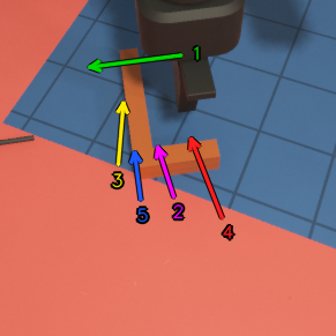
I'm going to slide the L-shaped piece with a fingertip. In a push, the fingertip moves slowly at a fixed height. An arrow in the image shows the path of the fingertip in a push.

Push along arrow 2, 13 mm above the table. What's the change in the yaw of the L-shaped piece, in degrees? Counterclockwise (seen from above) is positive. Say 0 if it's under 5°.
0

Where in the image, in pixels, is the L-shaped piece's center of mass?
(150, 123)

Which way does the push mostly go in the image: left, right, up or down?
up

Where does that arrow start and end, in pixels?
From (173, 196) to (157, 147)
